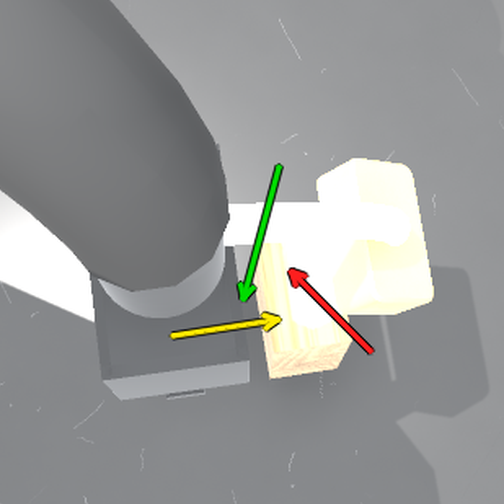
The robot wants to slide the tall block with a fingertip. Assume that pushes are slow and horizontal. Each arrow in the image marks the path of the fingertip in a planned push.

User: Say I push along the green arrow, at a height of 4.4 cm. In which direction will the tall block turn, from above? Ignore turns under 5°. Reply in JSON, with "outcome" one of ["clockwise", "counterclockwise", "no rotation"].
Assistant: {"outcome": "counterclockwise"}
